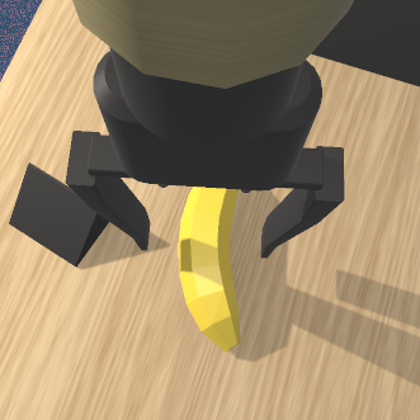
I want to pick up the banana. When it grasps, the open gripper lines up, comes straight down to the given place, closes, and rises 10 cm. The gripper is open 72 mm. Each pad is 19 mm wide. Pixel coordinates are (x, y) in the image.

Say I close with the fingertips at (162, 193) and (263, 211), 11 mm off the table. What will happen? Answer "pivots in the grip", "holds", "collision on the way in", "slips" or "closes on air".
holds
